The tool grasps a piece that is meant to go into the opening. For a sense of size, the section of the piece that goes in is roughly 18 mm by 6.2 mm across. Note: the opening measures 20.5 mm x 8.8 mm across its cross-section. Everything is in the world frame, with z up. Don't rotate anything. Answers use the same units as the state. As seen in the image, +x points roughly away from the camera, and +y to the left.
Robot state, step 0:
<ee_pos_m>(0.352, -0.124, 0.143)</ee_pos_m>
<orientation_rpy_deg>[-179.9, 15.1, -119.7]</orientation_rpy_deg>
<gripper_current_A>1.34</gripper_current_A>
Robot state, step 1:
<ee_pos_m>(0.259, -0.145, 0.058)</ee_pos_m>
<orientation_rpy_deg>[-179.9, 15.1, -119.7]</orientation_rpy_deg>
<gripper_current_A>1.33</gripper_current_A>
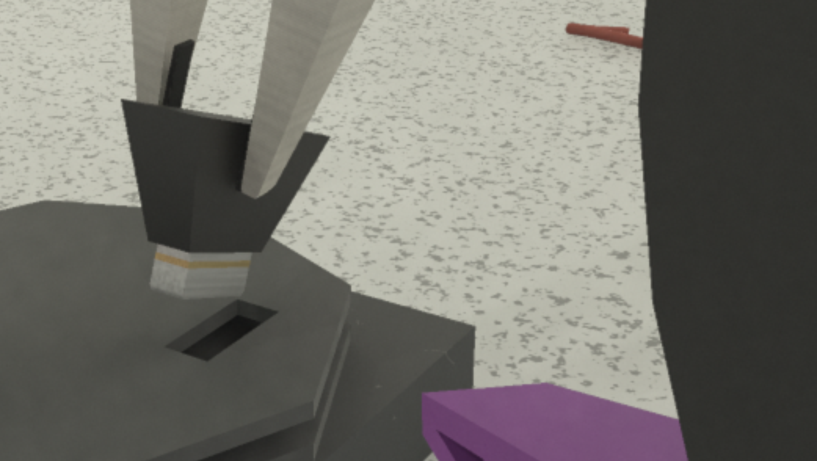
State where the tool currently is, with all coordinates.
(0.259, -0.145, 0.058)
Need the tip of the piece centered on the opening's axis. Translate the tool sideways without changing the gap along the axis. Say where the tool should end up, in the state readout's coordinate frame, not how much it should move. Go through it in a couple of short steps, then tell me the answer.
Now at (0.259, -0.145, 0.058)
Move by (0.007, -0.003, 0.000)
x: 0.259 + 0.007 = 0.266
y: -0.145 - 0.003 = -0.148
z: 0.058 + 0.000 = 0.058
=> (0.266, -0.148, 0.058)
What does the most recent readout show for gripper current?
1.33 A
